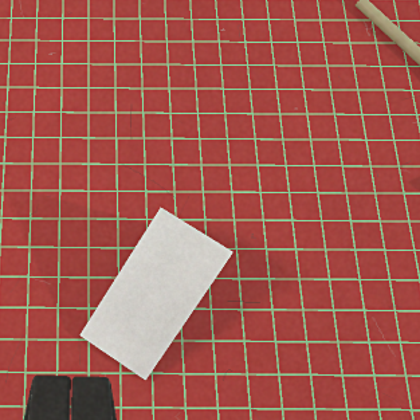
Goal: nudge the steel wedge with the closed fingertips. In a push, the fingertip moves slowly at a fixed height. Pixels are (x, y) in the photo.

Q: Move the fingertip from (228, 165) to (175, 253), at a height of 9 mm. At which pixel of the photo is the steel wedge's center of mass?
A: (160, 280)

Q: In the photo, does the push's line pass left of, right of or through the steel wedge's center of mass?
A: Through it

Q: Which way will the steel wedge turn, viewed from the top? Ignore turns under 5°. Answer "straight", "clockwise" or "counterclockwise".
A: straight
